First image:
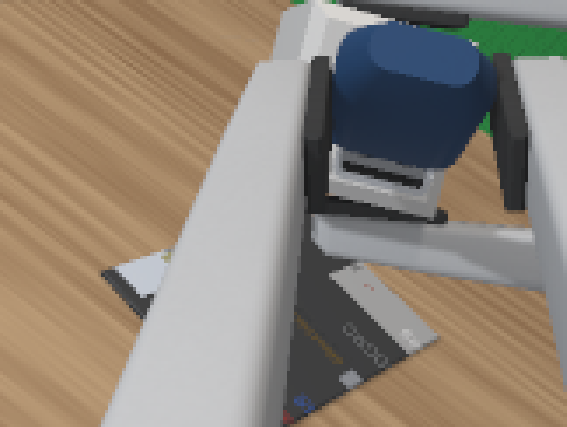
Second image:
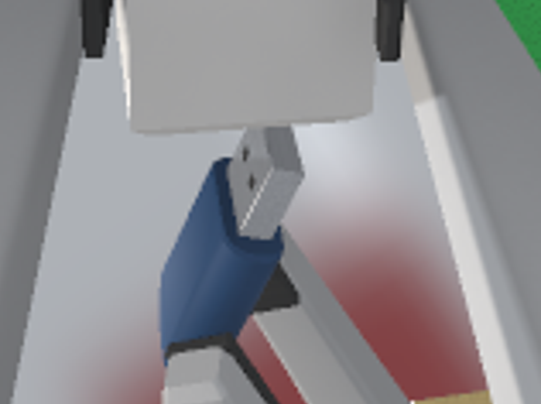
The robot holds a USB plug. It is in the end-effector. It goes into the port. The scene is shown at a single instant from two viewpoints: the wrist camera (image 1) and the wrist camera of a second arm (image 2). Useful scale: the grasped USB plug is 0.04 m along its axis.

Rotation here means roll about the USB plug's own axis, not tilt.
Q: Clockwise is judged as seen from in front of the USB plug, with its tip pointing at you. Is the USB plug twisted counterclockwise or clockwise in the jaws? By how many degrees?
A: Counterclockwise, 13°
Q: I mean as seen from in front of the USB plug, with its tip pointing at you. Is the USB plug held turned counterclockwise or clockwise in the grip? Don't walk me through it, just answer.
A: Counterclockwise
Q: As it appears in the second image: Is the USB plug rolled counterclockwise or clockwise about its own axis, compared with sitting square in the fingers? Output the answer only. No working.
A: Counterclockwise
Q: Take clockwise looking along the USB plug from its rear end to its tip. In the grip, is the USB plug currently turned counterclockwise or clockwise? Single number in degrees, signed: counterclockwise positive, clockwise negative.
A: -13
